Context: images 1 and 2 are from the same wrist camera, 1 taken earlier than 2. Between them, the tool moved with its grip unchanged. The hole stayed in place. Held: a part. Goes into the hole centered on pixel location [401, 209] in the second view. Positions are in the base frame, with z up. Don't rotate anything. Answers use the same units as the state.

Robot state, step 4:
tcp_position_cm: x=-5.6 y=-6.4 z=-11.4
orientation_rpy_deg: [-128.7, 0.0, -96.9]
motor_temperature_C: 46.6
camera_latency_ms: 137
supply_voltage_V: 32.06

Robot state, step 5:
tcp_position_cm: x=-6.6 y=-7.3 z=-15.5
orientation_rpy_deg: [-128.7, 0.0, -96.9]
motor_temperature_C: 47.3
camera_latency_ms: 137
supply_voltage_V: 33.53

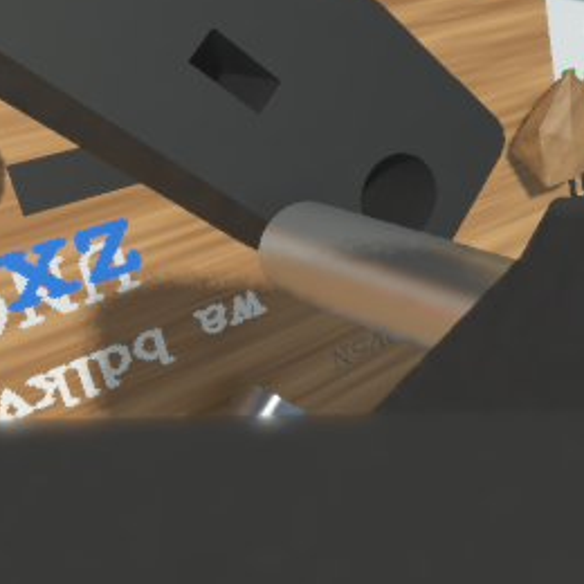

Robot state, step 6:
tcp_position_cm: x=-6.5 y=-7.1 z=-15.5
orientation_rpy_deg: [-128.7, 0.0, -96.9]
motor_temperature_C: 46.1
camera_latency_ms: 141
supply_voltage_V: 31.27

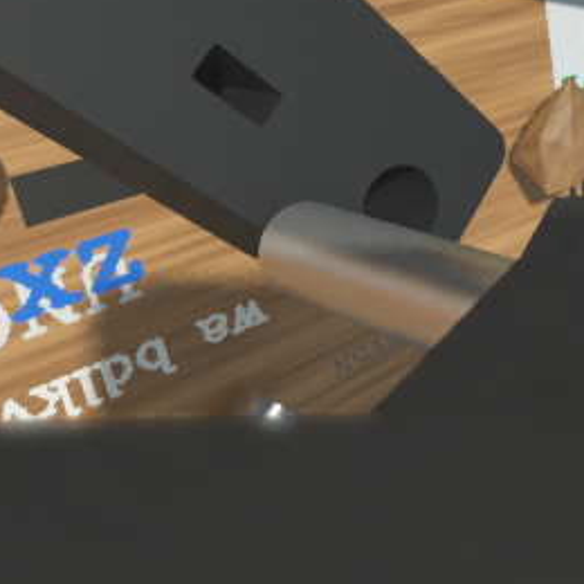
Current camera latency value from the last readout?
141 ms
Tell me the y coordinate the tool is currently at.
-7.1 cm
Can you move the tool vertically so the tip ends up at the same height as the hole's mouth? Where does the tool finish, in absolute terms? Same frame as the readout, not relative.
x=-6.5 y=-7.1 z=-16.0
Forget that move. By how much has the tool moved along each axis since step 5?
x=0.1 y=0.2 z=0.0
